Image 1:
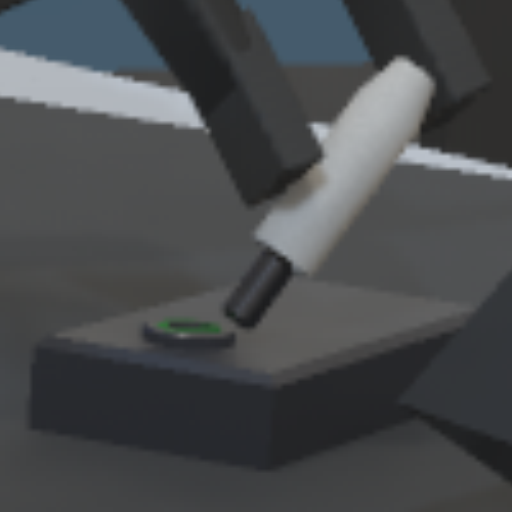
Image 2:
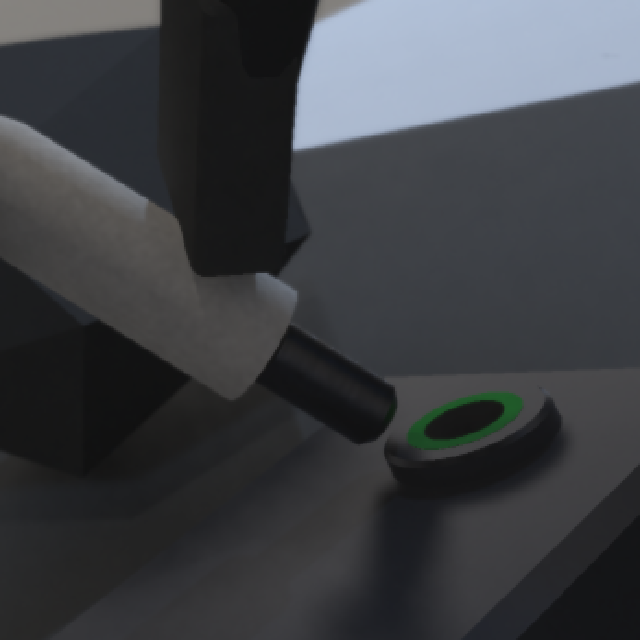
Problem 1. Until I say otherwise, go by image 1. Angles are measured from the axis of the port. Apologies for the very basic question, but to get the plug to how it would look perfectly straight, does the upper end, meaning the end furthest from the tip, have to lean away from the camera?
No
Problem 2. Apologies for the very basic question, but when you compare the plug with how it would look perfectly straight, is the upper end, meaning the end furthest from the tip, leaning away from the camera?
Yes
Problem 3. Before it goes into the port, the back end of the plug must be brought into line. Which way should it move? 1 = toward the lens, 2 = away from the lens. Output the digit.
1
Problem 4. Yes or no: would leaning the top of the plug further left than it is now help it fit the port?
yes
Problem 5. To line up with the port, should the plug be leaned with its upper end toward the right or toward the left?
Its upper end should be leaned toward the left.
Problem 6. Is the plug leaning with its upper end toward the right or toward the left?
Its upper end is leaning toward the right.
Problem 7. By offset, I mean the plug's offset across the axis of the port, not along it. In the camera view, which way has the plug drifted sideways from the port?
To the right
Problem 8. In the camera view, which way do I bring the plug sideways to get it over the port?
To the left
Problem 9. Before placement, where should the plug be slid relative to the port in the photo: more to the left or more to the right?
It should be slid more to the left.
